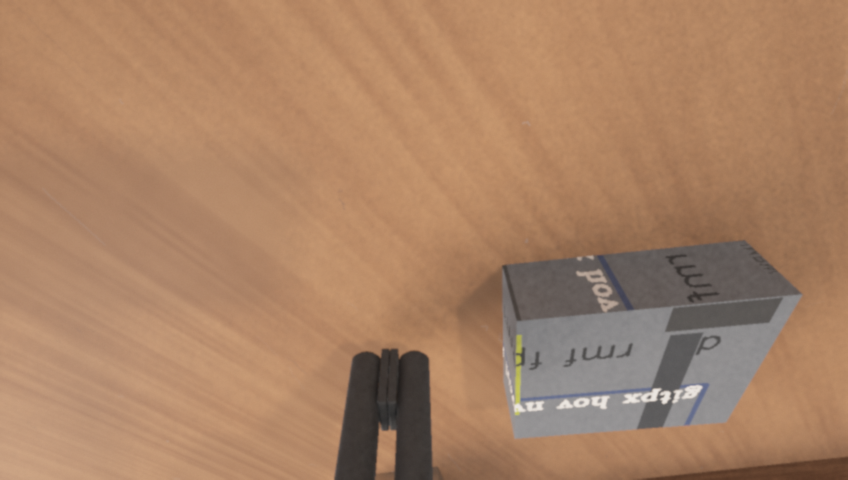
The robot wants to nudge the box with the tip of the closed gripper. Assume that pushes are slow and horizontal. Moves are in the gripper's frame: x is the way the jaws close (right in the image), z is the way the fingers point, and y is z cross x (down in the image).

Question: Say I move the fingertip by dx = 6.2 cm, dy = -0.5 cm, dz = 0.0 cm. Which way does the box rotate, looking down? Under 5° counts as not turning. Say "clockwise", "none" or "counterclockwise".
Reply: none

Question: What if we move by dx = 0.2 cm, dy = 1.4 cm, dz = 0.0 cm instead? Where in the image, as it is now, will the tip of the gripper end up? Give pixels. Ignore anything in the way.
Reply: (398, 389)
